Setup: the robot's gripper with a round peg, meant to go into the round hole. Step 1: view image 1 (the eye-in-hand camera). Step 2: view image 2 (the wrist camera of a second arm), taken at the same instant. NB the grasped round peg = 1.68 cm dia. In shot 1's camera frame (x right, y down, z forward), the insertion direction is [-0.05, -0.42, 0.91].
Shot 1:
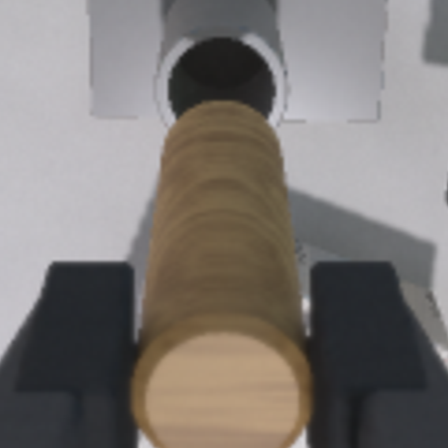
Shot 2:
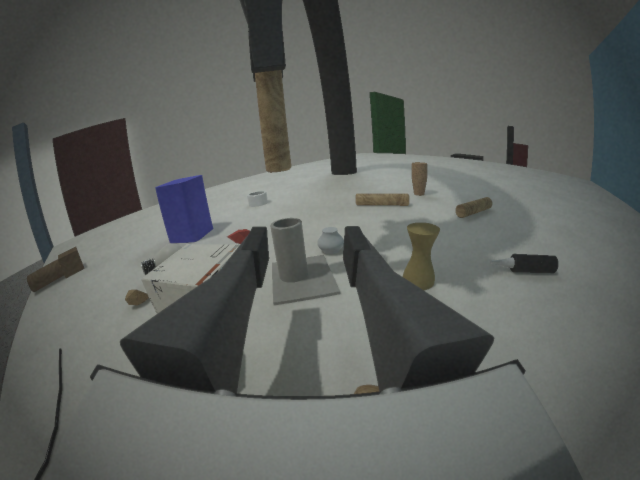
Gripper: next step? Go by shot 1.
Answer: It's lined up and straight, so slide it straight in.
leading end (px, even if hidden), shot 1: (222, 156)
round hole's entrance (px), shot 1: (221, 91)
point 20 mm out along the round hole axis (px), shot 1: (222, 125)
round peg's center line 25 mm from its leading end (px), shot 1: (222, 217)
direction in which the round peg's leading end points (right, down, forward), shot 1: [-0.05, -0.42, 0.91]
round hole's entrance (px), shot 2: (285, 222)
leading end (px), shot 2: (279, 170)
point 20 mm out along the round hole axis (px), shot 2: (282, 194)
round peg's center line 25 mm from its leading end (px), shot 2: (274, 132)
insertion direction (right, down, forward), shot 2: [0.09, 0.91, 0.40]
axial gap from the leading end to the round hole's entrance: 0.0361 m
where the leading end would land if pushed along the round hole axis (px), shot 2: (285, 222)
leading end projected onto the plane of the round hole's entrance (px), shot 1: (221, 91)
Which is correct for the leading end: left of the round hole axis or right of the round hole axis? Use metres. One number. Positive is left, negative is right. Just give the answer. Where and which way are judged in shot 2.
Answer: 0.0000
